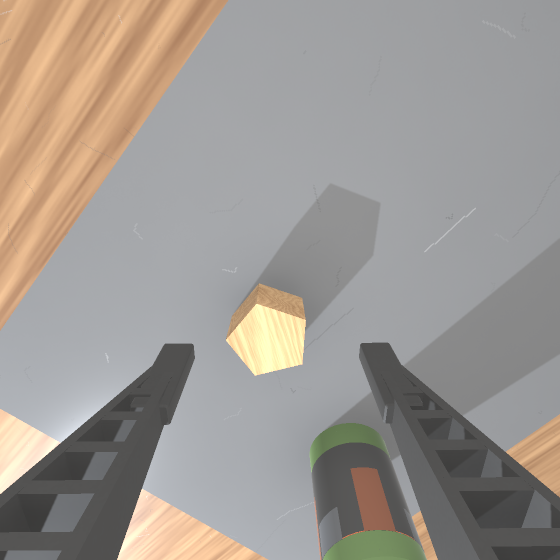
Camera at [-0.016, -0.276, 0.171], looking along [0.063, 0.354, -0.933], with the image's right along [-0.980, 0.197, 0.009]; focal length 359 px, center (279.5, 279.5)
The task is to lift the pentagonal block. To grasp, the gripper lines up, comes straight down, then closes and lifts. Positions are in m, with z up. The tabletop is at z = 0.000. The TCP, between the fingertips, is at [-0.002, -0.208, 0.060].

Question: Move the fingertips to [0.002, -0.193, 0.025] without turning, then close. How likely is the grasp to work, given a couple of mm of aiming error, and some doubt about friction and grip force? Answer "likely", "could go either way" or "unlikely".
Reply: could go either way
